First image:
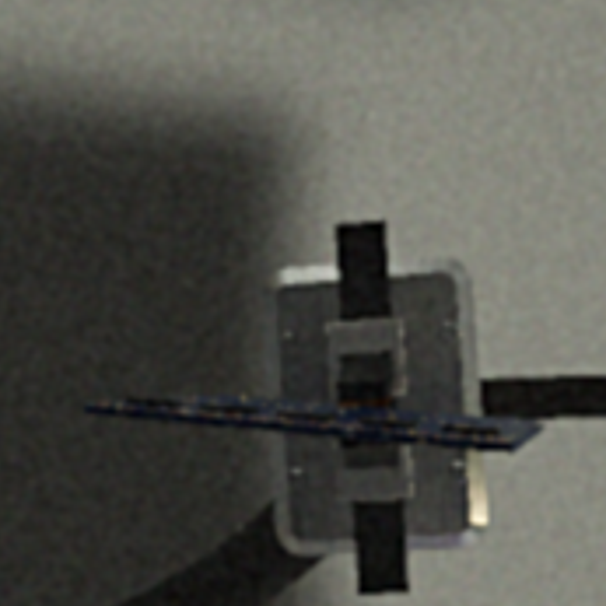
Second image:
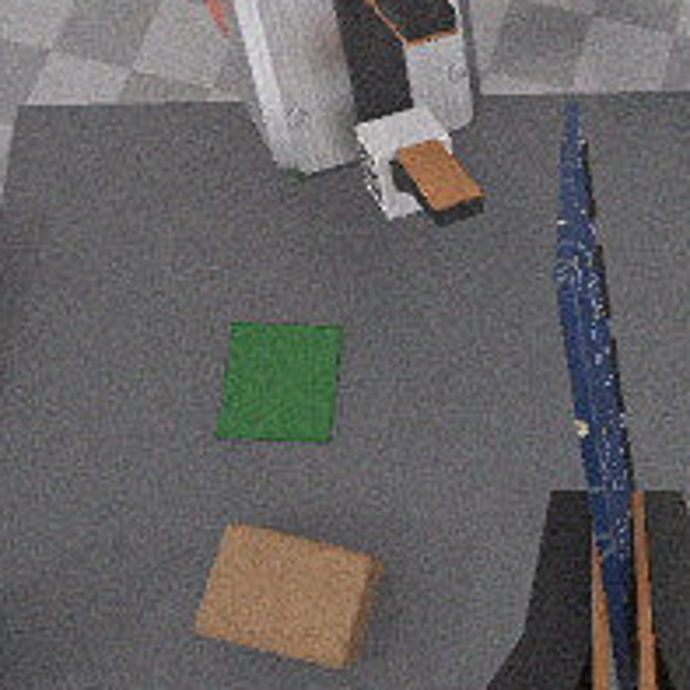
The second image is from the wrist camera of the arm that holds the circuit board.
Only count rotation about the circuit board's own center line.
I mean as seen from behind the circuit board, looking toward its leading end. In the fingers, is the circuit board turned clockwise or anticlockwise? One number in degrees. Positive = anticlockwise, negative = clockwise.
+8

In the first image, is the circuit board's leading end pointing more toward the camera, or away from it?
Toward

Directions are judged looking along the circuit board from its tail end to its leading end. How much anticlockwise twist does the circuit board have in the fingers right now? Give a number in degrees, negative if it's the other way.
+8
